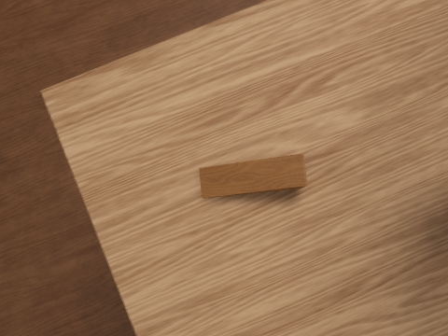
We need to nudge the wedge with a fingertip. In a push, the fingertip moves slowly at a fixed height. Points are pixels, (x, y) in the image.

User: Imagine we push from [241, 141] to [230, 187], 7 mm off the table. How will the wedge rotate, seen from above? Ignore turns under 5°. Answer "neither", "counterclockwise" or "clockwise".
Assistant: counterclockwise

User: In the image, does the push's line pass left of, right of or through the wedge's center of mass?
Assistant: Left of it

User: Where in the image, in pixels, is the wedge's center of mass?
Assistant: [264, 175]

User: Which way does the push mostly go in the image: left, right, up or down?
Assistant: down
